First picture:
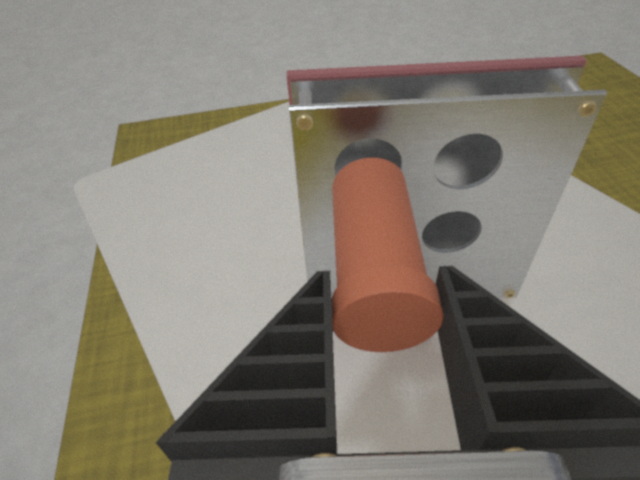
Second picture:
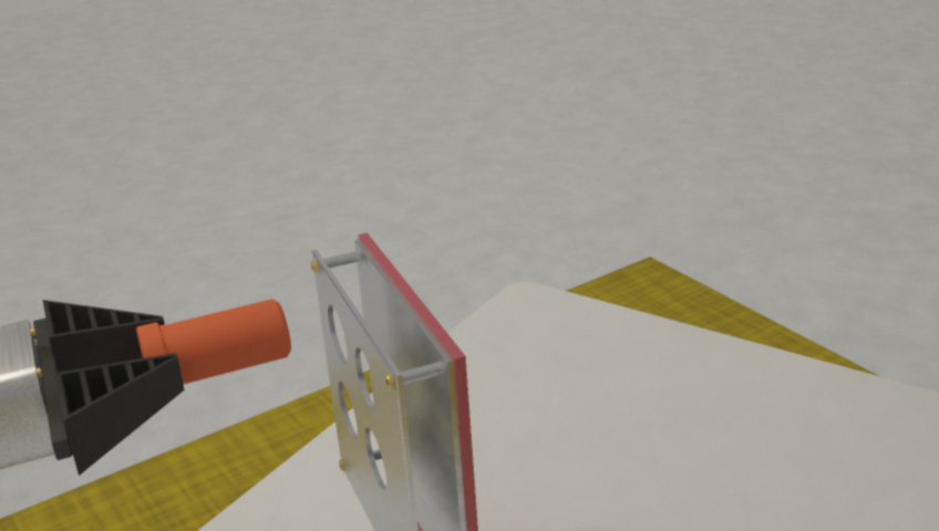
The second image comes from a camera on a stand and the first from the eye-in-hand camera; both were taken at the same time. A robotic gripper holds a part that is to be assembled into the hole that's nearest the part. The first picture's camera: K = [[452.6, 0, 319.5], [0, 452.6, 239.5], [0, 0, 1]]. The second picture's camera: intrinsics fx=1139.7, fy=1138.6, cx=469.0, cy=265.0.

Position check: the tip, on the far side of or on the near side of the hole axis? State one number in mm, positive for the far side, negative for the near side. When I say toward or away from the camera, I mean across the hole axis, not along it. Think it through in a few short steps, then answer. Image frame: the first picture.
The first picture: tip at [368, 184], hole at [368, 167]
The second picture: tip at [284, 326], hole at [337, 334]
Let g be the gap along the axis, d the offset away from the first picture's camera, and s the offset to the right in the first picture
s ≈ -0.9 mm
In the first picture it looks 6.0 mm out along the axis: 0.61 g + 0.79 d = 6.0
In the second picture it looks 21.2 mm out along the axis: 0.98 g + 0.08 d - 0.18 s = 21.2
Solving: g = 22.2 mm, d = -9.6 mm
So: -9.6
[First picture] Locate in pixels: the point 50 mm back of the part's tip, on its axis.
[383, 297]
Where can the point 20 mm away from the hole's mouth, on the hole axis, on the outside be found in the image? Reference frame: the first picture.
[372, 199]
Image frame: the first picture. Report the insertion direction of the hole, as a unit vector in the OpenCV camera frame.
[-0.01, -0.72, 0.69]
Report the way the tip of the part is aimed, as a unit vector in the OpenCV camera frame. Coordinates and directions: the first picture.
[-0.01, -0.72, 0.69]
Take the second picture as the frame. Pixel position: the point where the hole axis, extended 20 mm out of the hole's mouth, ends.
[293, 346]
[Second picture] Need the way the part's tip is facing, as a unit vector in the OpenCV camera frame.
[0.92, -0.23, 0.31]
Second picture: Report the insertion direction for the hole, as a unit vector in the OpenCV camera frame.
[0.92, -0.23, 0.31]
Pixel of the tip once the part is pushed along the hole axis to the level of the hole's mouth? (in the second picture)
[333, 314]
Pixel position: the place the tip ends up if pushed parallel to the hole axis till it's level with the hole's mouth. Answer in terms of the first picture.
[363, 148]
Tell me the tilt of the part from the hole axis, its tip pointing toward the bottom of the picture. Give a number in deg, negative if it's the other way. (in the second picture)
0
